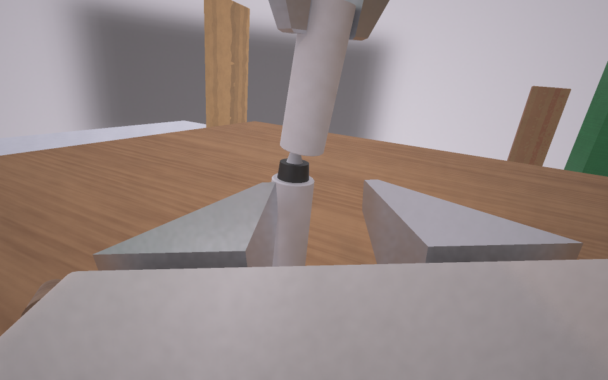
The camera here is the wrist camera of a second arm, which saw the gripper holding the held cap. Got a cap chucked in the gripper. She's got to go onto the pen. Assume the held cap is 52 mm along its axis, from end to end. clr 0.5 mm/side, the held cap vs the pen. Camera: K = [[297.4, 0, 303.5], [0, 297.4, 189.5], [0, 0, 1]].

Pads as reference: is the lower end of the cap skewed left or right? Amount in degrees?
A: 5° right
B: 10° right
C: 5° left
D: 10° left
C
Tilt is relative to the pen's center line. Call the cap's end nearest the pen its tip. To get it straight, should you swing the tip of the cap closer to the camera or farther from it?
closer
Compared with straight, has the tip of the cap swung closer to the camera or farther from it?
farther
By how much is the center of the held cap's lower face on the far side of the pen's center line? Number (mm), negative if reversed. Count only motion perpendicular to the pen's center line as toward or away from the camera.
-4.8
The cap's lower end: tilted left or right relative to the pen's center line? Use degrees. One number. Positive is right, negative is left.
-5
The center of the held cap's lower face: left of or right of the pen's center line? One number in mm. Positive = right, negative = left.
+2.5
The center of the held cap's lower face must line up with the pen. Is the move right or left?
Left
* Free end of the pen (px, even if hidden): (295, 151)
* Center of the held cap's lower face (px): (301, 148)
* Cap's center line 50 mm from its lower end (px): (327, 9)
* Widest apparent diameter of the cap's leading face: 44 px
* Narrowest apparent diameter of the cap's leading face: 13 px
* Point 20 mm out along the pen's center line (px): (299, 103)
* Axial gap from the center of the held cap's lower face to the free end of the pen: 2.4 mm
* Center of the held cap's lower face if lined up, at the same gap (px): (295, 145)
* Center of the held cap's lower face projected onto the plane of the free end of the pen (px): (301, 154)
